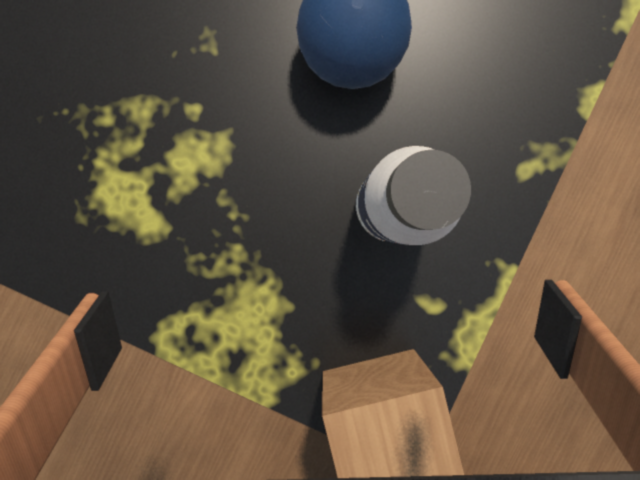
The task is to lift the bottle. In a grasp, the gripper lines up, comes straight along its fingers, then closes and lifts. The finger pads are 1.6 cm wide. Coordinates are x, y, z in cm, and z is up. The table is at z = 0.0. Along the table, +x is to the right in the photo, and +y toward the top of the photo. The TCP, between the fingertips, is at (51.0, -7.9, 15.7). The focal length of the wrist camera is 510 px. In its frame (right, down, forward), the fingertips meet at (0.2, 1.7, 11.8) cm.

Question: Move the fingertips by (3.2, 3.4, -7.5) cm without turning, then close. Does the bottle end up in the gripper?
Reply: Yes.

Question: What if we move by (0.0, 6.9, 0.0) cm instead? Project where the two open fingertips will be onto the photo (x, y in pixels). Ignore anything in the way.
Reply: (114, 23) and (540, 9)

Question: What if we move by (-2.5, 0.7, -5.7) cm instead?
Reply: (113, 270) and (396, 262)
